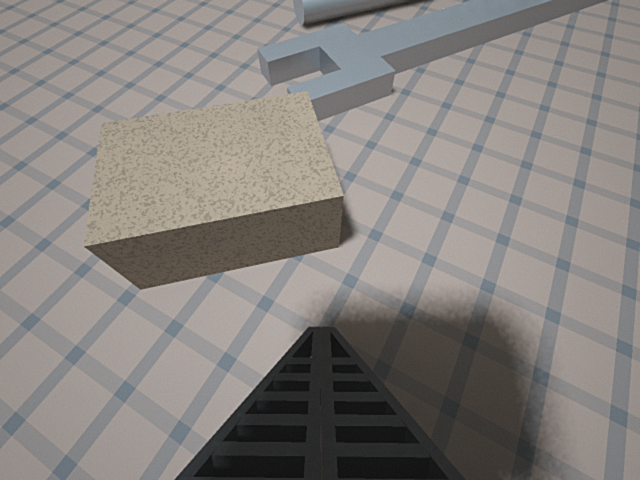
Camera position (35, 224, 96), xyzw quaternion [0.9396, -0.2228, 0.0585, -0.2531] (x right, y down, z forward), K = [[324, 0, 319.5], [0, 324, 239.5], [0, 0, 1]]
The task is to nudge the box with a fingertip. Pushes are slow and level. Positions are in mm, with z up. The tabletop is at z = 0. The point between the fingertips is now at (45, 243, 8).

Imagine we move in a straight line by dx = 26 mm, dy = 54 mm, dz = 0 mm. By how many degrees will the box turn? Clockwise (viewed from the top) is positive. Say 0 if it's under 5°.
-38
